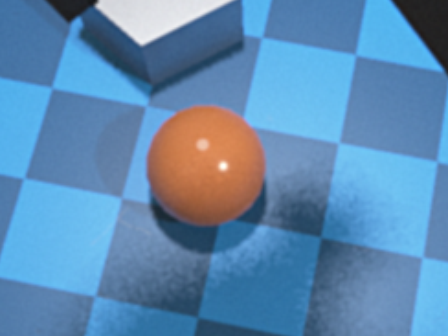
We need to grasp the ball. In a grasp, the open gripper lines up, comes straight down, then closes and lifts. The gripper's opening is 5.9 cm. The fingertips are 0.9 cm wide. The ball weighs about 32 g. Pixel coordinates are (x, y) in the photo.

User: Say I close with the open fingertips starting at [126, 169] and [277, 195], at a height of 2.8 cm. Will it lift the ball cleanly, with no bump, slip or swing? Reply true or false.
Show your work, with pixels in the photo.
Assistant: Way in: clear.
The fingers overlap it by 1.8 cm from their tips.
Width at the pads: 4.3 cm
Once gripped, the pads press on it about 15° from head-on.
Weight: about 32 g
Center of mass: [206, 165], 0.9 cm horizontally from the middle of where it's gripped
The pads can hold that.
Answer: true
